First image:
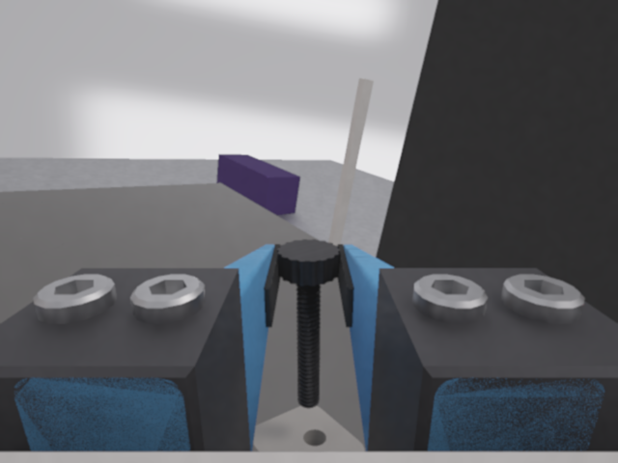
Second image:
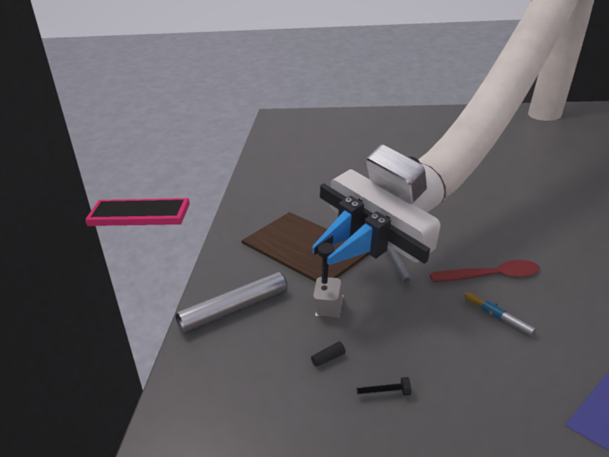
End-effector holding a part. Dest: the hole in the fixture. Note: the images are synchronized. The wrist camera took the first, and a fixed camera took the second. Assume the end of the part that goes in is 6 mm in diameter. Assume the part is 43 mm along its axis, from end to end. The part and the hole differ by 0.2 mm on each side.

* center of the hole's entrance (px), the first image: (314, 437)
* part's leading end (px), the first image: (308, 400)
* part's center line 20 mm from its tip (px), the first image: (308, 335)
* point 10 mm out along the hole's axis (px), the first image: (315, 403)
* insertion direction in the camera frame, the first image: [0.00, 0.99, 0.15]
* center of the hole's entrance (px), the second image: (324, 287)
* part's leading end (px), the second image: (324, 282)
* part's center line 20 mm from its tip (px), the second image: (325, 266)
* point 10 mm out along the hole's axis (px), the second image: (323, 281)
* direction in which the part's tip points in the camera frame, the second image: [0.00, 0.76, 0.65]
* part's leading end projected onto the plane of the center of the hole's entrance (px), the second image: (325, 288)
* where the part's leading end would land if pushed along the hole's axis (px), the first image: (308, 437)
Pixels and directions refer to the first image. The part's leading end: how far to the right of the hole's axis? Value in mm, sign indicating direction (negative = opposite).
-1.7
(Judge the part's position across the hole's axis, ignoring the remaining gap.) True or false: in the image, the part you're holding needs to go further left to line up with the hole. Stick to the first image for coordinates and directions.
False
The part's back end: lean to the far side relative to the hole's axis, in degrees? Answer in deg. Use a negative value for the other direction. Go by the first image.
-9
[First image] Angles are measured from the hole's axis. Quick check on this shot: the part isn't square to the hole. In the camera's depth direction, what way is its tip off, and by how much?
Away from the camera, 9°
